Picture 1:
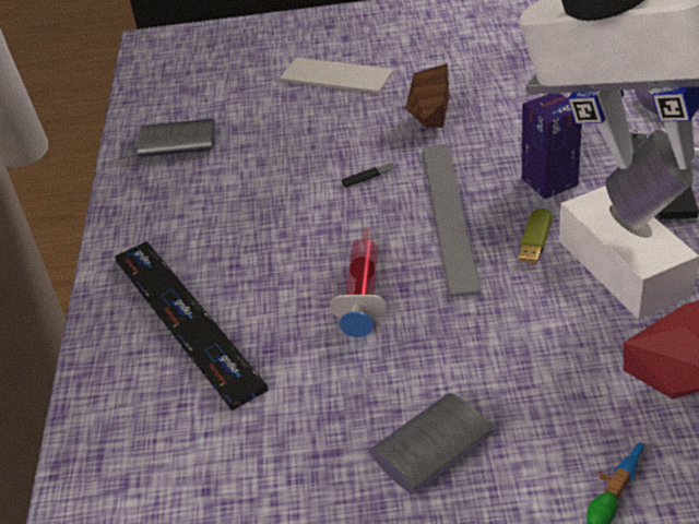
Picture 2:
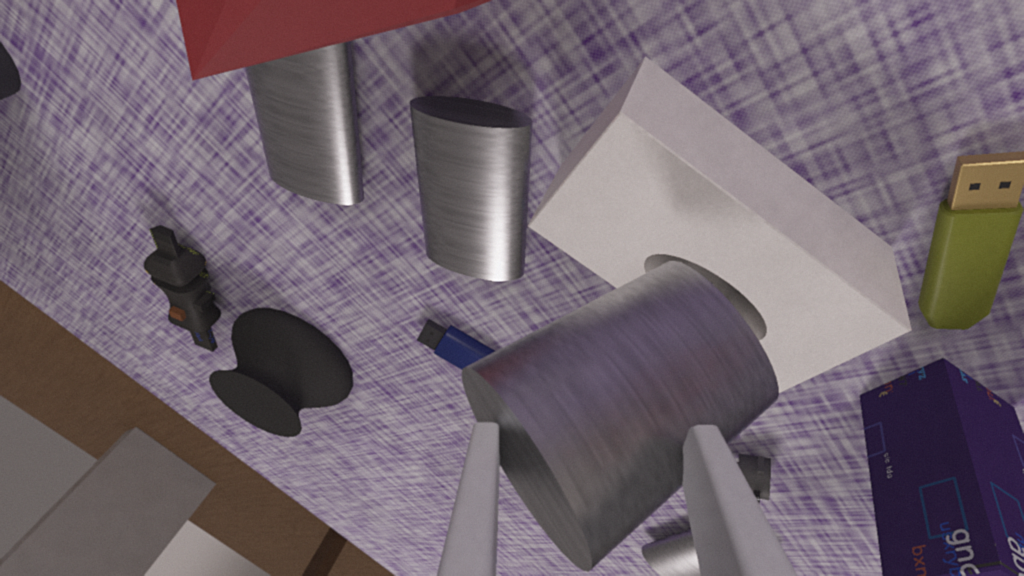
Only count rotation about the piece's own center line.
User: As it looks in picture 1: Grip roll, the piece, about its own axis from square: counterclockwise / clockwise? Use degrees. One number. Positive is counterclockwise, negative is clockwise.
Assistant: -33

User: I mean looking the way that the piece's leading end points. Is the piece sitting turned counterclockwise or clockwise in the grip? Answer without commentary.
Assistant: clockwise
